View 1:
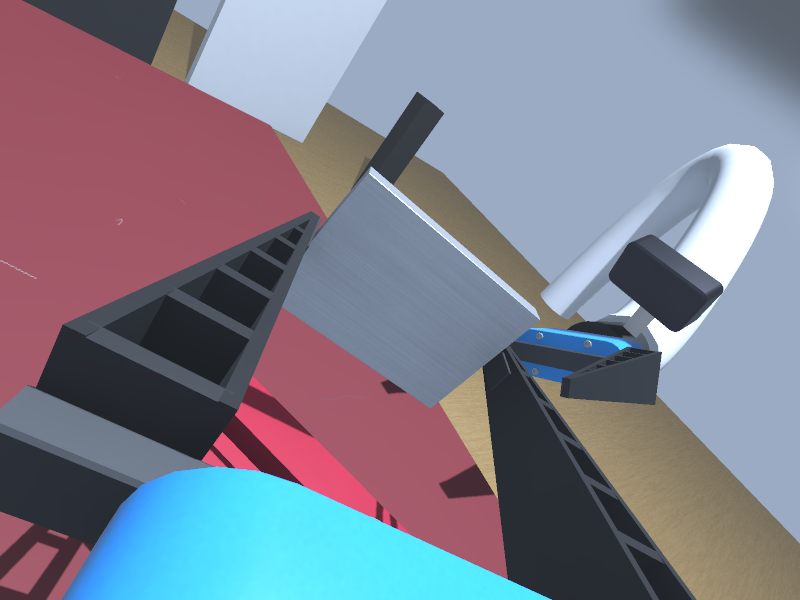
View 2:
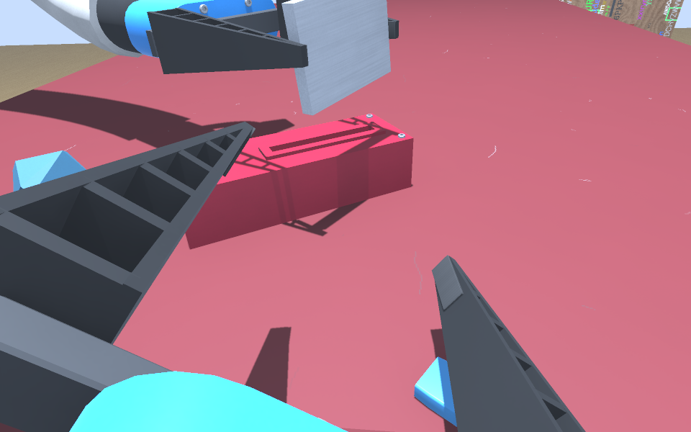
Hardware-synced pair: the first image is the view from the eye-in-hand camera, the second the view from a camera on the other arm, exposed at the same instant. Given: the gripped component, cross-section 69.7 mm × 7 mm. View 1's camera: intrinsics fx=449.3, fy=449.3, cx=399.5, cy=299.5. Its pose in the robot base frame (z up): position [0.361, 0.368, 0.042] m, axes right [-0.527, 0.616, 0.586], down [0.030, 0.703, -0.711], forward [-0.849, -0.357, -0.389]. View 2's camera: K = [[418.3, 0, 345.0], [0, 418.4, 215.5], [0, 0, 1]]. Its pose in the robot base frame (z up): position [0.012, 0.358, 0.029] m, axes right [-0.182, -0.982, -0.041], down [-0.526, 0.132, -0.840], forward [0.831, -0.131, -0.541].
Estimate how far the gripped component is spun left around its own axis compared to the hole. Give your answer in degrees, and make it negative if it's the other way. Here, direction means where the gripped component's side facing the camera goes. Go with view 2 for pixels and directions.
-26
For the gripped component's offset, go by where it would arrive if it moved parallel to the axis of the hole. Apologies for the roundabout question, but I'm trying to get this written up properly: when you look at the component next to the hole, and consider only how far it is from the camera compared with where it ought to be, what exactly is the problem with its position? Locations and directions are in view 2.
It's too close to the camera
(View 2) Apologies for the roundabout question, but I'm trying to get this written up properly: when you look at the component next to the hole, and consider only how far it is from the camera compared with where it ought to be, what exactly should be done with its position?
Move it farther from the camera
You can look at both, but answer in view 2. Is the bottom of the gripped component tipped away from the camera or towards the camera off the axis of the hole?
Away
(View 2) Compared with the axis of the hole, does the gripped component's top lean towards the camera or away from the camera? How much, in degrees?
Towards, 3°
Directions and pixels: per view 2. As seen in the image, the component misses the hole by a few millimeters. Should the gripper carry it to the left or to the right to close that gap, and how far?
To the left, 17 mm
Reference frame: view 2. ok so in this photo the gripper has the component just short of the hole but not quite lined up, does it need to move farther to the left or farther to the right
farther to the left
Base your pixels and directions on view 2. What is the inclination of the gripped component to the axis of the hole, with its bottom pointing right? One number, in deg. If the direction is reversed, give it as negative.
5
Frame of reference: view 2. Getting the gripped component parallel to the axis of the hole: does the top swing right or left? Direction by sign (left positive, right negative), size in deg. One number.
-5
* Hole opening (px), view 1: (272, 467)
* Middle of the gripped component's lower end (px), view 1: (355, 350)
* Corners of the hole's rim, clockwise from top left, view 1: (186, 394), (205, 384), (358, 541), (346, 561)
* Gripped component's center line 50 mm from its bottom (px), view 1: (458, 249)
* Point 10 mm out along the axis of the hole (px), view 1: (287, 449)
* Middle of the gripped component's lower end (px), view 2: (350, 91)
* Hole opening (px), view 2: (323, 137)
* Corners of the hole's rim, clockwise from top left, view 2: (268, 147), (369, 125), (375, 129), (272, 151)
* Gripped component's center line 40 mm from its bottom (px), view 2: (341, 11)
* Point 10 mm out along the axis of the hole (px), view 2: (322, 122)
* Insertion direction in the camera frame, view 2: [0.04, 0.84, 0.54]
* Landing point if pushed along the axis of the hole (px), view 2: (352, 150)
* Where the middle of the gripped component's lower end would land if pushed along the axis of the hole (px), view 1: (303, 414)
